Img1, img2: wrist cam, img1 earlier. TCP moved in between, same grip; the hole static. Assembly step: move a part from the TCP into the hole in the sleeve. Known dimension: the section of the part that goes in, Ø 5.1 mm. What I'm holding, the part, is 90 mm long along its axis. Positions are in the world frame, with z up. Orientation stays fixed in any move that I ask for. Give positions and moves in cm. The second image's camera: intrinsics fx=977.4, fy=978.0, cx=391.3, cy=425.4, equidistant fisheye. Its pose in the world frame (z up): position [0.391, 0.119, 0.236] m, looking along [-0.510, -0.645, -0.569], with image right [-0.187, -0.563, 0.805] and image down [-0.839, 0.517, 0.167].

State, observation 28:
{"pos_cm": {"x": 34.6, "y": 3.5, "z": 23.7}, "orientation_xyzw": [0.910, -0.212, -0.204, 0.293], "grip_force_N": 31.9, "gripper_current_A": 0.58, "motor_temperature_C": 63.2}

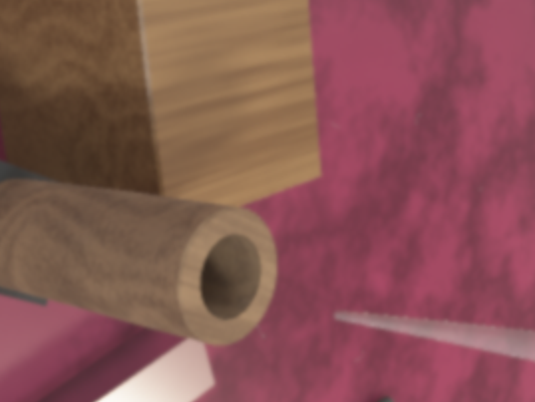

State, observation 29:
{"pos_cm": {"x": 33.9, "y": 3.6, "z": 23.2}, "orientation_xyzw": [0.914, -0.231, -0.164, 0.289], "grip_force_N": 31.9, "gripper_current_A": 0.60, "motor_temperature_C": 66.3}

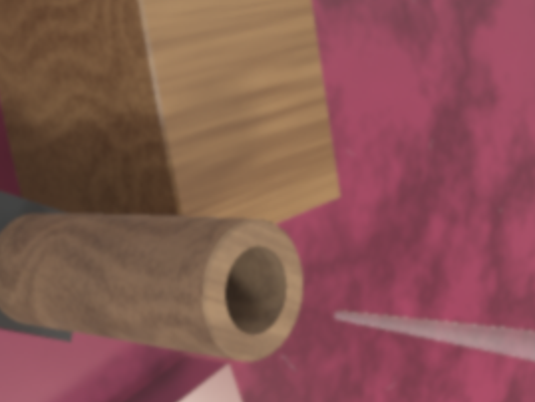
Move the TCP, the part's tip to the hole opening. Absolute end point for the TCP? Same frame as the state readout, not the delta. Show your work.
Now at {"x": 33.9, "y": 3.6, "z": 23.2}
Move by {"x": 0.3, "y": 0.1, "z": -1.3}
x: 33.9 + 0.3 = 34.2
y: 3.6 + 0.1 = 3.7
z: 23.2 - 1.3 = 21.9
Answer: {"x": 34.2, "y": 3.7, "z": 21.9}
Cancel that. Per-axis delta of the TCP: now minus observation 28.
{"x": -0.7, "y": 0.1, "z": -0.5}
